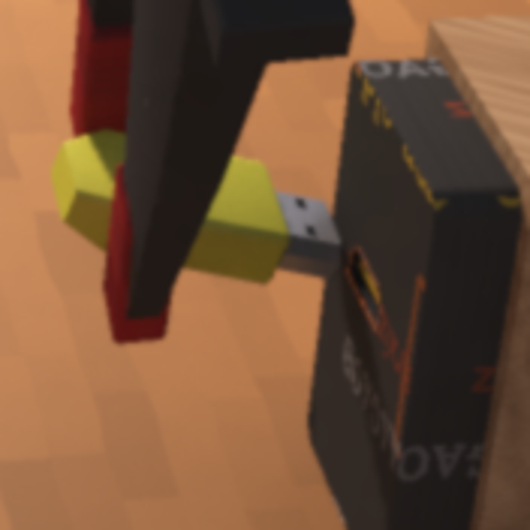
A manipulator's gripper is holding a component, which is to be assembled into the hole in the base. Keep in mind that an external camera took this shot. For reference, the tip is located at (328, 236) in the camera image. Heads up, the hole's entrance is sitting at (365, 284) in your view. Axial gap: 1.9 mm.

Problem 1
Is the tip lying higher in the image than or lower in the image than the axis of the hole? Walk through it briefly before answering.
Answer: Tip at (328, 236), hole at (365, 284)
Gap along the axis ≈ 1.9 mm
Pushed straight in, it lands at (341, 235)
Its miss has a component of 49.8 px up in the image
Scale that way ≈ 7.52 px/mm
Offset = 49.8 / 7.52 = 6.6 mm
So: higher
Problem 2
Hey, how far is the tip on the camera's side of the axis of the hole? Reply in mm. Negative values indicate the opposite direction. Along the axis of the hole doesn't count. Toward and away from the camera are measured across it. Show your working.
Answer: Tip at (328, 236), hole at (365, 284)
Gap along the axis ≈ 1.9 mm
Pushed straight in, it lands at (341, 235)
Its miss has a component of 22.3 px away from the camera
Scale that way ≈ 2.04 px/mm
Offset = 22.3 / 2.04 = 10.9 mm
So: -10.9
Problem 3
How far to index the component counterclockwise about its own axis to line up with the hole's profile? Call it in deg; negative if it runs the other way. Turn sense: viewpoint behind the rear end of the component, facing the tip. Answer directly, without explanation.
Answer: 7
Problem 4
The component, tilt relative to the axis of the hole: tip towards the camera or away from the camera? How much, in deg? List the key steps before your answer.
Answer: If it were straight, the component would be seen about 75° from end-on
It's seen about 66° from end-on
Its rear end leans 75 - 66 = 9° towards the camera, so its tip points away from the camera
So: away, 9°
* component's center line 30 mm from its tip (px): (122, 194)
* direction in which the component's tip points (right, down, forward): [0.95, 0.17, 0.25]
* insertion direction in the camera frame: [1.00, -0.04, 0.08]
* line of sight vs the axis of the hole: 74°
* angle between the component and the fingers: 71°
